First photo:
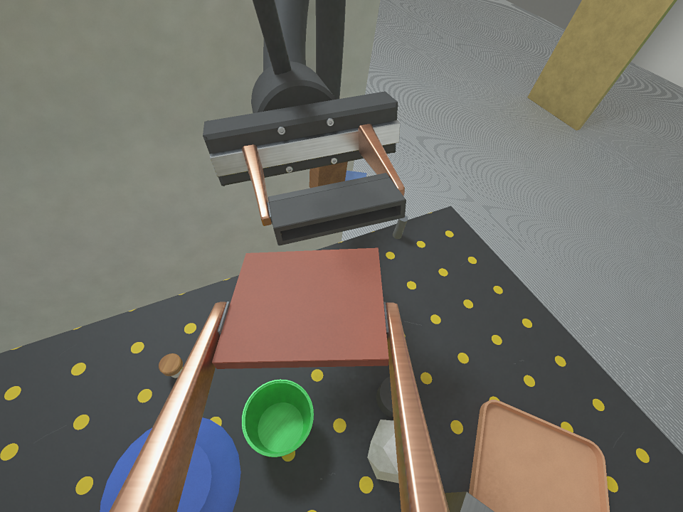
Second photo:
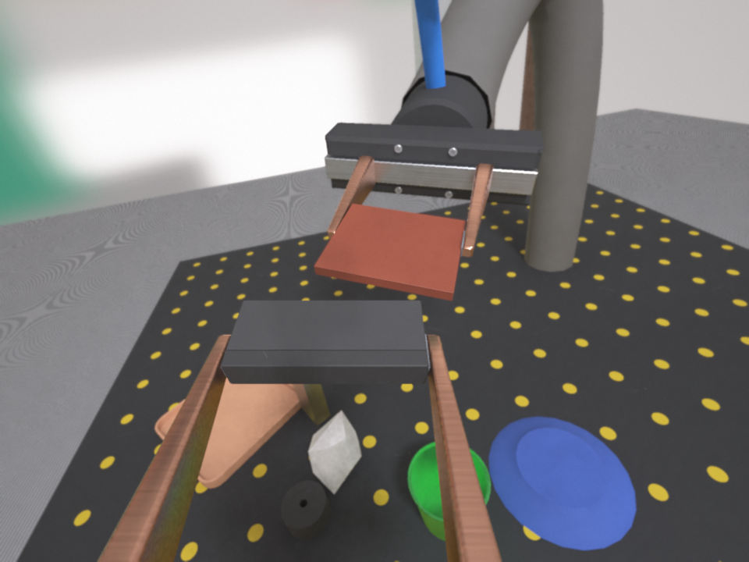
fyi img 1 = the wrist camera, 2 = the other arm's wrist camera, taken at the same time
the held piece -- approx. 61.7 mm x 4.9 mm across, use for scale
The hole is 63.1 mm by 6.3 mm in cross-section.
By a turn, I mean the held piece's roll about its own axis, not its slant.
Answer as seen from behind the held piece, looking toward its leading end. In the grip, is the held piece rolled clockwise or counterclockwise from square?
counterclockwise

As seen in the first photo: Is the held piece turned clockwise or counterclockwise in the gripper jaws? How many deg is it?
counterclockwise, 3.2°

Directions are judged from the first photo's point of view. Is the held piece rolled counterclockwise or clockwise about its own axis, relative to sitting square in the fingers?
counterclockwise

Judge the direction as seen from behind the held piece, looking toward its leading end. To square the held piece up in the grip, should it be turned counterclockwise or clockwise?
clockwise

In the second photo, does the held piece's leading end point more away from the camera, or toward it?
toward
